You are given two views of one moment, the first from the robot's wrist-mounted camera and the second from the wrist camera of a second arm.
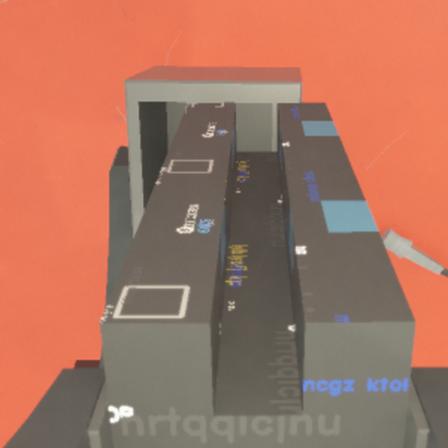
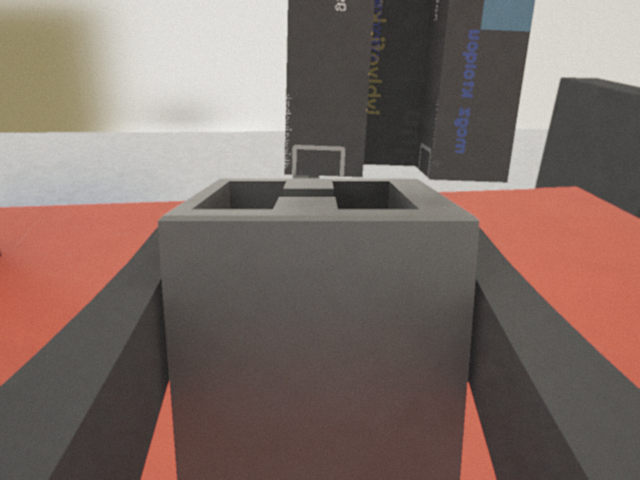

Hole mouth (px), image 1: (206, 170)
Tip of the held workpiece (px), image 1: (256, 171)
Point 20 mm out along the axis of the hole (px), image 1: (199, 184)
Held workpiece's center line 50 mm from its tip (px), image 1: (257, 230)
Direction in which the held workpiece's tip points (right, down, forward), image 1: [0.00, -0.48, 0.88]
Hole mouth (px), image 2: (307, 192)
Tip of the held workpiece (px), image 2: (381, 160)
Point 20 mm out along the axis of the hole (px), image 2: (307, 90)
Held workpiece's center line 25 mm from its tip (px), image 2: (392, 28)
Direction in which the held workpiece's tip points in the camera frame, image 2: [-0.04, 0.95, 0.31]
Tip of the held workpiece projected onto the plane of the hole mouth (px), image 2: (381, 191)
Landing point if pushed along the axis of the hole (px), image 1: (257, 167)
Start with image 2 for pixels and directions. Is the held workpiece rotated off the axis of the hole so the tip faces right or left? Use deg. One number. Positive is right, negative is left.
-2
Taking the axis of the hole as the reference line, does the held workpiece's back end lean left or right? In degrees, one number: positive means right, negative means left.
2
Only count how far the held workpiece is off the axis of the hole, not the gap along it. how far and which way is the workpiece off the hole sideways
15.0 mm right
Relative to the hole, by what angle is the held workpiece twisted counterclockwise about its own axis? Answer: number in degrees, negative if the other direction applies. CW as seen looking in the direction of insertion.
1
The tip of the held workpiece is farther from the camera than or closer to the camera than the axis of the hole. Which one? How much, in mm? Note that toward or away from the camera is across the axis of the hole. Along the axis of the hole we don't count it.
Farther, 1.9 mm
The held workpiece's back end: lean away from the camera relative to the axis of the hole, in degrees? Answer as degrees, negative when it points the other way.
-4
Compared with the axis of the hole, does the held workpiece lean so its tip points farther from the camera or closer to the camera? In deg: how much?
Farther, 4 degrees
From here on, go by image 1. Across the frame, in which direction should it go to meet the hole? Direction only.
left
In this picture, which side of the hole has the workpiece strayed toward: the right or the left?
It has strayed toward the right.
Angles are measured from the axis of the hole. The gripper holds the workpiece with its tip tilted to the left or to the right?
The tip is tilted to the left.
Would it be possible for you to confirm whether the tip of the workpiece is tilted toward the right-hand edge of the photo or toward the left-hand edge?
It is tilted toward the left-hand edge.
